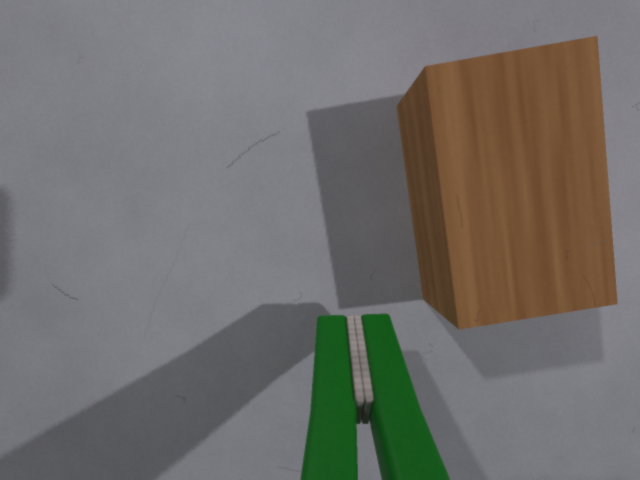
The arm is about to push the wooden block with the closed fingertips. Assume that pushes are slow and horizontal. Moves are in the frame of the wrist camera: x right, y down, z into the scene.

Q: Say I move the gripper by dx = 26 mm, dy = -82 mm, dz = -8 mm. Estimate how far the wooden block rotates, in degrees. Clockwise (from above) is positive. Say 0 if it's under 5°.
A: 18

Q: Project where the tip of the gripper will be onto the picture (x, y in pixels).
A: [437, 80]

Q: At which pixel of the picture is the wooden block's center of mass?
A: [493, 193]

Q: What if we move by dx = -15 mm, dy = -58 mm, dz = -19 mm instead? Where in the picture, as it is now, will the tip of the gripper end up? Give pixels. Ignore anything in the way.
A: [306, 145]
